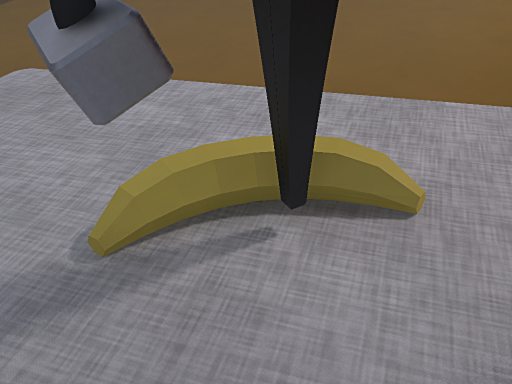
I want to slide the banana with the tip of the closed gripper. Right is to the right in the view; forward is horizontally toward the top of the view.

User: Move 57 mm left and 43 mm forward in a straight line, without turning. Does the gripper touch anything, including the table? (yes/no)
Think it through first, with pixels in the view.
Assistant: Path of the gripper's tip: (293, 204) to (190, 163)
Height above the table: 14 mm to 14 mm
After 15 mm, a finger hits the banana at (272, 185).
Answer: yes
